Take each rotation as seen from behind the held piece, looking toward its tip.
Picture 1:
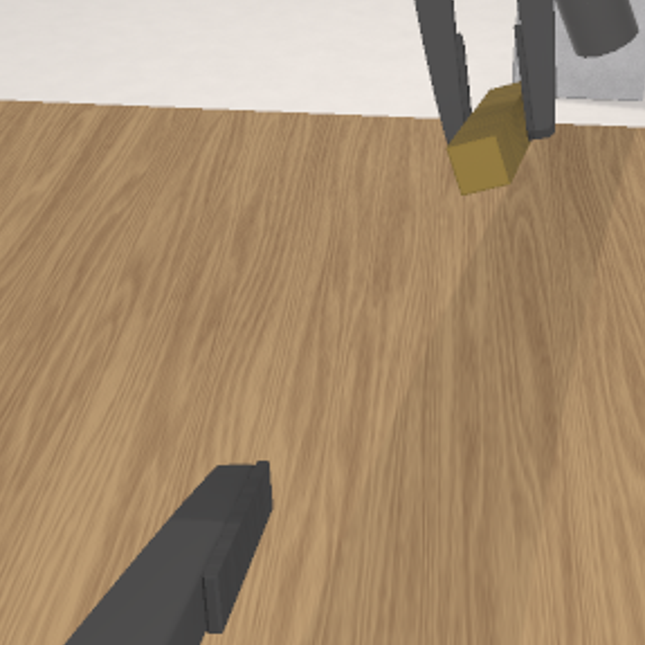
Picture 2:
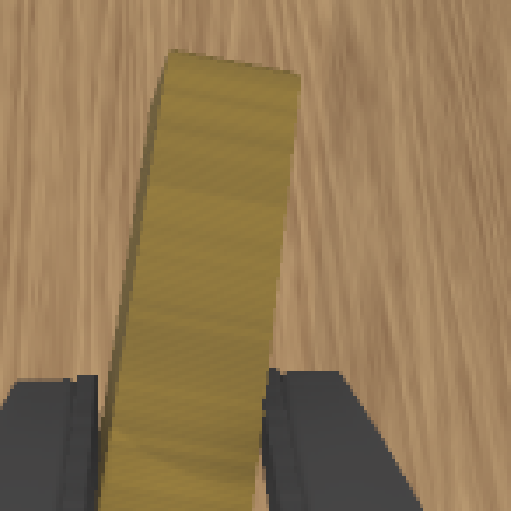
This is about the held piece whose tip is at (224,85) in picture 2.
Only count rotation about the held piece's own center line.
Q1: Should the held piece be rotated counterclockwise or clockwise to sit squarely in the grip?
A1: Counterclockwise
